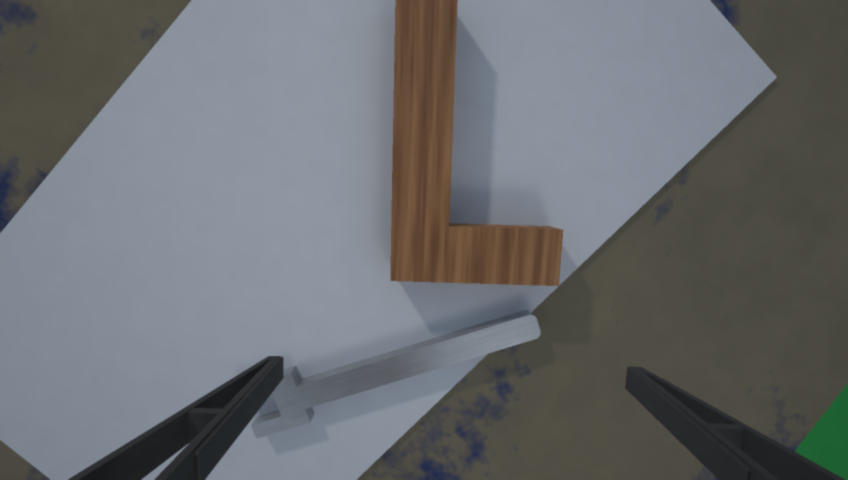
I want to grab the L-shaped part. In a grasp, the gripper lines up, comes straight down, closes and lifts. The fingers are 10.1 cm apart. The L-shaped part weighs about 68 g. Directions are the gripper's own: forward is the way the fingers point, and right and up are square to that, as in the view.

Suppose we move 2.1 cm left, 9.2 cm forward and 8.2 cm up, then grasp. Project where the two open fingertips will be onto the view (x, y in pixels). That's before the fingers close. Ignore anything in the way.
(308, 131) and (504, 136)

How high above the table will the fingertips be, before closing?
0.9 cm

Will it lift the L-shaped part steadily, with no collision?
Yes

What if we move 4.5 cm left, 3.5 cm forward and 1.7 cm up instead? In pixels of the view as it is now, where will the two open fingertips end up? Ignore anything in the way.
(201, 279) and (463, 287)

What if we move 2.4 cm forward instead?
(309, 335) and (589, 343)

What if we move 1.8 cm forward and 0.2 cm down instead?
(303, 347) and (597, 356)

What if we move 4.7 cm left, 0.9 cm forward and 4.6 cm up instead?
(136, 204) and (469, 214)

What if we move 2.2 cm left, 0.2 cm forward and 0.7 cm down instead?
(213, 384) and (547, 394)

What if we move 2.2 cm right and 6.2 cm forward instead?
(382, 304) and (600, 311)
